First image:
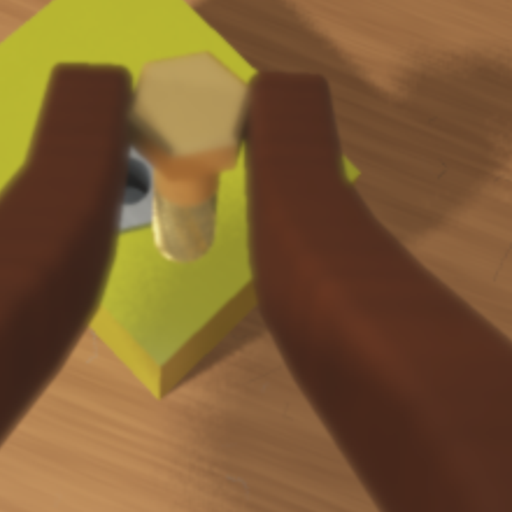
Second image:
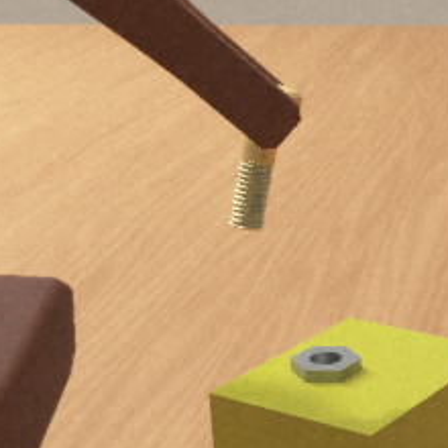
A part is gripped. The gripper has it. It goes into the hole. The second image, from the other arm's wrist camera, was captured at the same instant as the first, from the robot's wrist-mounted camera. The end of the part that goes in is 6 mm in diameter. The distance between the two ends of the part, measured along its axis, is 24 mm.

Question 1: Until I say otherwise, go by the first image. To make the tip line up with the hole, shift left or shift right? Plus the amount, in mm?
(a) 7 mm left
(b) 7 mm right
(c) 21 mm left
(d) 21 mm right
a

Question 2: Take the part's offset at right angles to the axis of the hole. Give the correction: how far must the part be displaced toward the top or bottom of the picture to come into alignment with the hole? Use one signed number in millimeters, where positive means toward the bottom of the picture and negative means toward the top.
-14 mm

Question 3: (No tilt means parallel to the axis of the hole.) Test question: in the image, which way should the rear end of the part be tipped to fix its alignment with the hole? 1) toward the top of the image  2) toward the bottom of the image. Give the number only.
2

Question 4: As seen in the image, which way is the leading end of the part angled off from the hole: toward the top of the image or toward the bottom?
bottom

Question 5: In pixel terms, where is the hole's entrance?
(126, 180)

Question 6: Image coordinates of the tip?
(184, 236)

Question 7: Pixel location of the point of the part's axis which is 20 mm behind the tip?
(189, 125)

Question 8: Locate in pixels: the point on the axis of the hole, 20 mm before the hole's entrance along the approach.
(122, 128)

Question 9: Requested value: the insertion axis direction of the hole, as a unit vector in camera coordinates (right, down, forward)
[-0.09, 0.33, 0.94]

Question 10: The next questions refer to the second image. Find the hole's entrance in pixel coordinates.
(325, 358)

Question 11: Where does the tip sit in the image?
(246, 226)

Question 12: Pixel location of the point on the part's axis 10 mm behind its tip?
(256, 169)

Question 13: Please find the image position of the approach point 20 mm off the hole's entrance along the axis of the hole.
(321, 255)

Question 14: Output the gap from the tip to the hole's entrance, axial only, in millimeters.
29 mm

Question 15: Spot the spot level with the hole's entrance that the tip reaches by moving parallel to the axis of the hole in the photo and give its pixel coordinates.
(256, 379)

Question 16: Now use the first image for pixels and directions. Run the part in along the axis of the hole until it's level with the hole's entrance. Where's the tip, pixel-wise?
(178, 292)

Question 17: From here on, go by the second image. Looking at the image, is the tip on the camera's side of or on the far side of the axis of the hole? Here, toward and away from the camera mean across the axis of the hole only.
Camera's side

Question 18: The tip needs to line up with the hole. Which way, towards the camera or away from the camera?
Away

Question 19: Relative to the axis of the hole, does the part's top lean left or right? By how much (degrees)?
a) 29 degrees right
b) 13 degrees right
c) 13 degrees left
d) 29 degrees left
b

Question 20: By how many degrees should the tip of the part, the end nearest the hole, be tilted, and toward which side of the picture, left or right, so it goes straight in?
13° to the right
